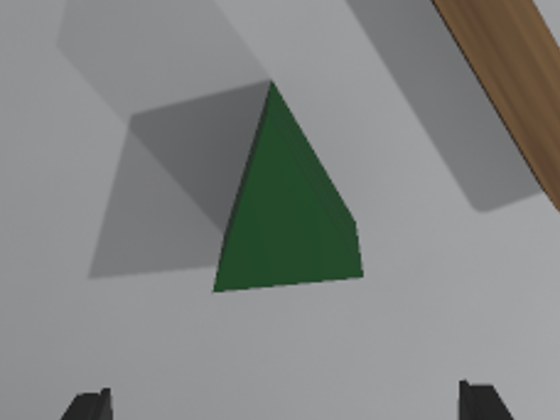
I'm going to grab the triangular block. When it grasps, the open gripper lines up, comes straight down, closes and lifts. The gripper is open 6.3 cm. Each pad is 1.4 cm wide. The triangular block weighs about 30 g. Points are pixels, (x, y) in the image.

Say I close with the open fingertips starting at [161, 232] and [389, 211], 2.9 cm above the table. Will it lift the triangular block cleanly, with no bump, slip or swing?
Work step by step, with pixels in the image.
Way in: clear.
The fingers overlap it by 0.4 cm from their tips.
Width at the pads: 3.2 cm
Once gripped, the pads press on it about 25° from head-on.
Weight: about 30 g
Center of mass: [282, 203], 0.0 cm horizontally from the middle of where it's gripped
The pads can hold that.
Answer: Yes
